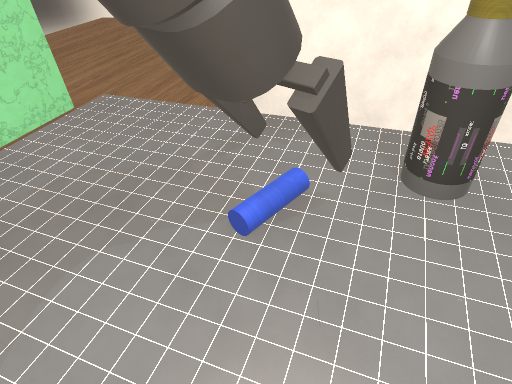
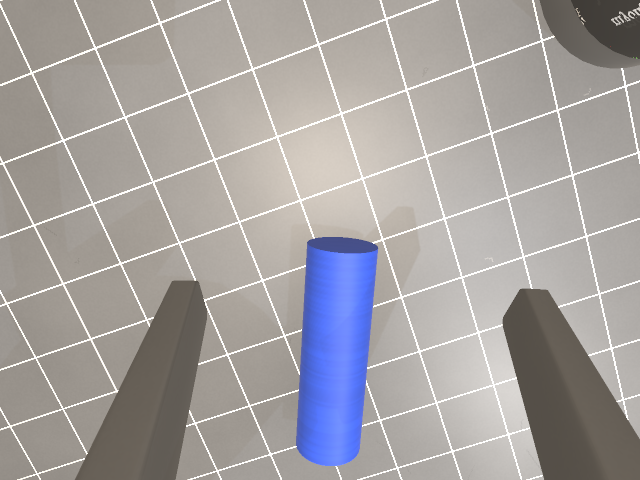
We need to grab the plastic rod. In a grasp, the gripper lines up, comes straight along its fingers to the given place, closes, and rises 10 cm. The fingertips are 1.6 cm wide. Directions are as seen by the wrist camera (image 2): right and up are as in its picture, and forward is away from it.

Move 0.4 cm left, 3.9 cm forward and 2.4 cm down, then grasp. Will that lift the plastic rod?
Yes

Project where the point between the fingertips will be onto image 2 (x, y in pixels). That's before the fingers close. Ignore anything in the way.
[336, 357]

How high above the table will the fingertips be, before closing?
1.4 cm
